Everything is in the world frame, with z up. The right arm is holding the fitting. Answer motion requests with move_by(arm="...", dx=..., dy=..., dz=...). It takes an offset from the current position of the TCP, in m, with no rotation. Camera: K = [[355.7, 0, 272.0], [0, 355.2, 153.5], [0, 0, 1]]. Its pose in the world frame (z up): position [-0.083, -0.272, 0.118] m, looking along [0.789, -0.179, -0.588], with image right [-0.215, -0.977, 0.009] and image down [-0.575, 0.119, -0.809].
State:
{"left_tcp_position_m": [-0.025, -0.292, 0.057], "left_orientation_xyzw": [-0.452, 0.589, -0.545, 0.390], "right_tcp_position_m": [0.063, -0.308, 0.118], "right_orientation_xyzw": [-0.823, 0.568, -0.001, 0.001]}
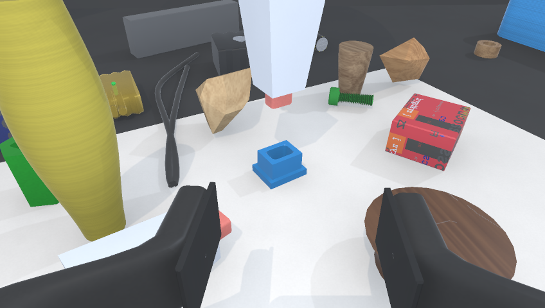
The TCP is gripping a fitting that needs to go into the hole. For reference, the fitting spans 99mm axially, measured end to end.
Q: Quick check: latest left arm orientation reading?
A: [-0.452, 0.589, -0.545, 0.390]
